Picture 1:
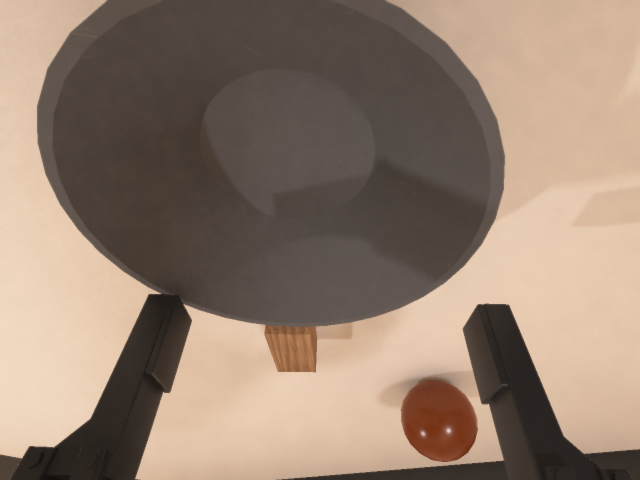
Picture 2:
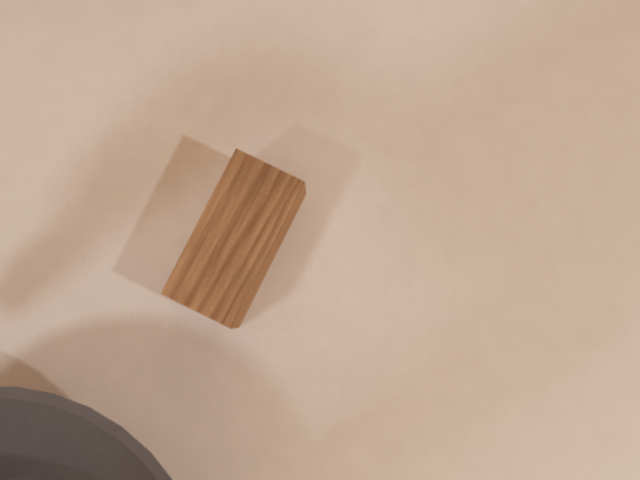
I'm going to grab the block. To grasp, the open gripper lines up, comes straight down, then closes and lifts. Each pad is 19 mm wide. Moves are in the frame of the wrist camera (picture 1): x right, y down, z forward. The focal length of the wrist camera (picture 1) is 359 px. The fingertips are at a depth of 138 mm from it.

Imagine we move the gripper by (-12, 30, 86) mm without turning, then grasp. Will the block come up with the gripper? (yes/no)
yes
